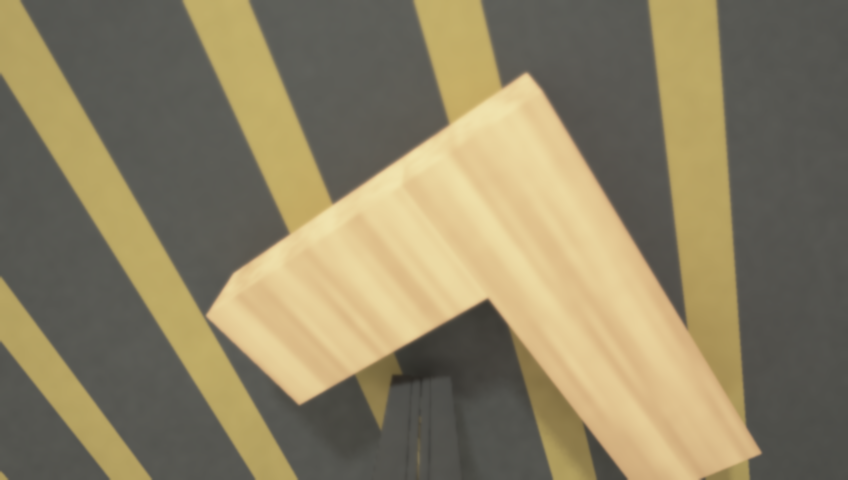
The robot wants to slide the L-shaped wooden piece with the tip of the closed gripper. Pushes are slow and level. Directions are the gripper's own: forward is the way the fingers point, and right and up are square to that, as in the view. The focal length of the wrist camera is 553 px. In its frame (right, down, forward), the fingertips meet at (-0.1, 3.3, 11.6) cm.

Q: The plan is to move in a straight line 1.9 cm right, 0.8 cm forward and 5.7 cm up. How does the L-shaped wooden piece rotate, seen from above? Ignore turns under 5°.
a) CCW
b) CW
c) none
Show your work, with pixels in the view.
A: The push goes from (420, 400) to (550, 135).
In the view, it goes mostly up.
The center of mass is at (513, 302). Projected to the push's height, it's at (512, 298).
The push's line passes left of the center of mass.
Pushing up, left of the center of mass, turns it clockwise.
Answer: b

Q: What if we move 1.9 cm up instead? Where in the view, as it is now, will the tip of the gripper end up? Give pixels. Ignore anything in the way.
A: (423, 334)

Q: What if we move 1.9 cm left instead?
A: (331, 396)

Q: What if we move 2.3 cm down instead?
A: (418, 465)

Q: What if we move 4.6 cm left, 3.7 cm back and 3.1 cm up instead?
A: (41, 460)
